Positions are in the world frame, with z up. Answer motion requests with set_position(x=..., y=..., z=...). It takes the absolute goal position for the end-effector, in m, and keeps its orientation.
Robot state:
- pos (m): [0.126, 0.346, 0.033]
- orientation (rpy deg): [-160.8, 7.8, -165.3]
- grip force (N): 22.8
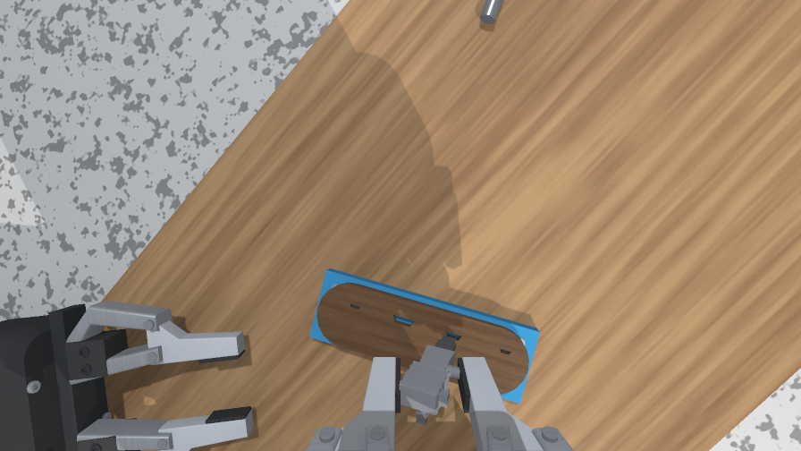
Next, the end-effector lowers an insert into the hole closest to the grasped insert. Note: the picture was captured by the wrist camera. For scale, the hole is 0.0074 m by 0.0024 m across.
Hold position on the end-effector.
set_position(x=0.126, y=0.346, z=0.033)
